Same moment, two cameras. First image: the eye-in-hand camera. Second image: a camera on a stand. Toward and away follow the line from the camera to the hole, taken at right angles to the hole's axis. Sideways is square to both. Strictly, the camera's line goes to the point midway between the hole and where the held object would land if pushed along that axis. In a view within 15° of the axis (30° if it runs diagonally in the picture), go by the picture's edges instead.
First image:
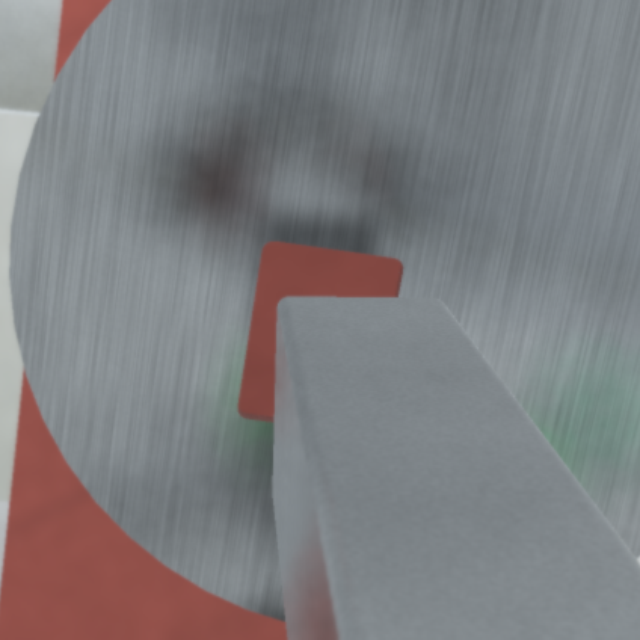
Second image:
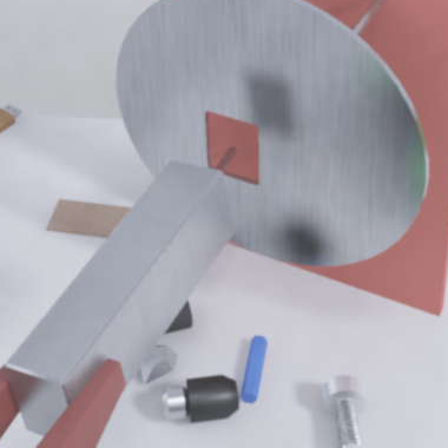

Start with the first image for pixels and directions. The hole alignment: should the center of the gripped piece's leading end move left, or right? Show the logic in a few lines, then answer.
Tip at (356, 402), hole at (319, 339)
Gap along the axis ≈ 41.1 mm
Pushed straight in, it lands at (334, 338)
Its miss has a component of 15.6 px right
Scale that way ≈ 4.44 px/mm
Offset = 15.6 / 4.44 = 3.5 mm
So: Left
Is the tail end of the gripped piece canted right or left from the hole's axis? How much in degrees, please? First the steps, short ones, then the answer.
Tip at (356, 402)
50 mm back along its center line: (398, 523)
If it were straight, that would be at (398, 523)
The difference has a component of 0.0 px left
At about 6.94 px/mm, that's 0.0 / 6.94 = 0.0 mm
Its tail end leans asin(0.0 / 50) = 0° that way
So: 0°
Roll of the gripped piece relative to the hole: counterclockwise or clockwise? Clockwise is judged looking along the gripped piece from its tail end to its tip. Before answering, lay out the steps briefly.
Across its tip, its midline runs from (279, 401) to (433, 402)
Matched to the hole, that would run from (280, 391) to (432, 412)
So it's rolled about 8° counterclockwise
So: Counterclockwise
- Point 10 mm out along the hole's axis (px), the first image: (323, 353)
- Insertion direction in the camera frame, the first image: [0.00, -0.24, 0.97]
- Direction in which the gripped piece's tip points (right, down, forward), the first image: [0.00, -0.24, 0.97]
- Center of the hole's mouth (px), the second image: (232, 148)
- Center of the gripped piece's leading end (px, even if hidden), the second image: (202, 196)
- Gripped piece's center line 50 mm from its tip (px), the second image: (154, 261)
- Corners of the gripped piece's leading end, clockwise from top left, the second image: (171, 160), (222, 171), (233, 231), (184, 220)
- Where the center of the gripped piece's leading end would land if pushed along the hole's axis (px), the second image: (238, 149)
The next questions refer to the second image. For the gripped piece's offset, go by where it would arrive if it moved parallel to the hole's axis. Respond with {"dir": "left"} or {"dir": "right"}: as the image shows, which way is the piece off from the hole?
{"dir": "right"}
